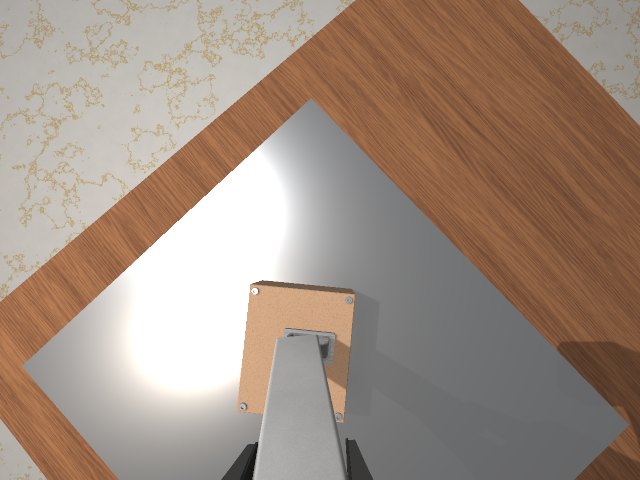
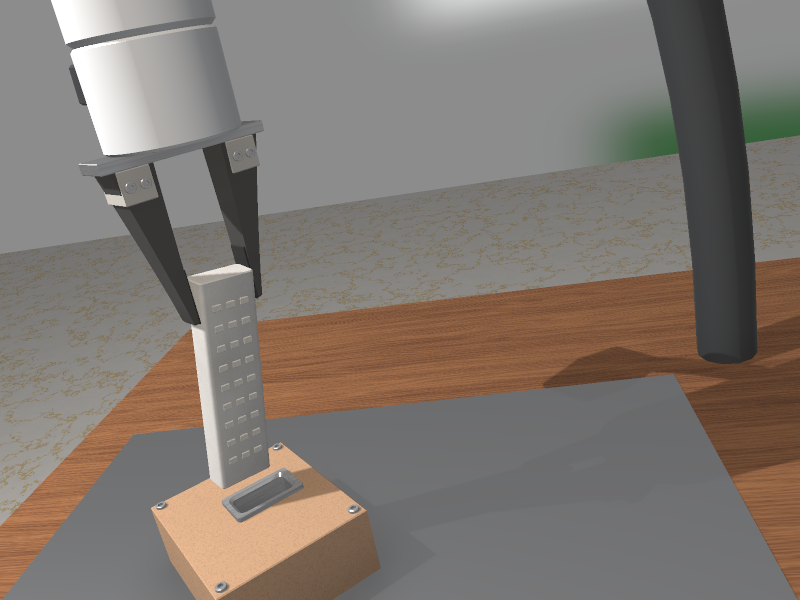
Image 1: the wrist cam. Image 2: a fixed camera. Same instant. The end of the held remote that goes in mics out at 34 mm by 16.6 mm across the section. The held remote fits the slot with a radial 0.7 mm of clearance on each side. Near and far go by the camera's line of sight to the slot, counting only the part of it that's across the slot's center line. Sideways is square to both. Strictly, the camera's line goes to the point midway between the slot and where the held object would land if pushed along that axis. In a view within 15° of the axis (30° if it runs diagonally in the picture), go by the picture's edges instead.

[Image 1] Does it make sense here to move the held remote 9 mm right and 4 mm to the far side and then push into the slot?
No. Tilt the held remote's rear end 9° left and 4° to the near side, pivoting on its tip. Roll it 8° clockwise, as seen from its rear end. Then make that move, and guide it straight in.
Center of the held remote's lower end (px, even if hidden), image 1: (297, 345)
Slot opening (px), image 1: (308, 347)
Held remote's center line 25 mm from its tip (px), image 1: (298, 361)
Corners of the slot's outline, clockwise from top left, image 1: (289, 334), (329, 338), (327, 359), (286, 355)
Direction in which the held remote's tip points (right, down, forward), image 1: [-0.11, -0.07, 0.99]
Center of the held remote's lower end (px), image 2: (240, 472)
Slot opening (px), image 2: (262, 491)
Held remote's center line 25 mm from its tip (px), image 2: (236, 437)
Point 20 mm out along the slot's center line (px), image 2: (254, 464)
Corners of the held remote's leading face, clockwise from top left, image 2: (210, 478), (256, 457), (270, 467), (223, 489)
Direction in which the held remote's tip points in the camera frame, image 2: [0.01, 0.93, 0.36]
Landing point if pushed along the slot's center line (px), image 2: (247, 494)
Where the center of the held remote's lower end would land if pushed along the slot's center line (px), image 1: (299, 339)
